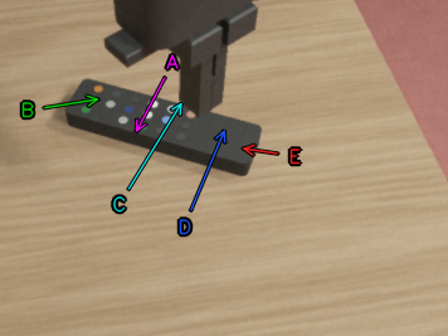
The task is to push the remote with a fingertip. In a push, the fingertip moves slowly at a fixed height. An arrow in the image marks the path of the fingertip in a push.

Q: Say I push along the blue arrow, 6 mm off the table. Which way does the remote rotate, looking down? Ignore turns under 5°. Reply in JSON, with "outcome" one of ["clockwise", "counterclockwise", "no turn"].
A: {"outcome": "counterclockwise"}
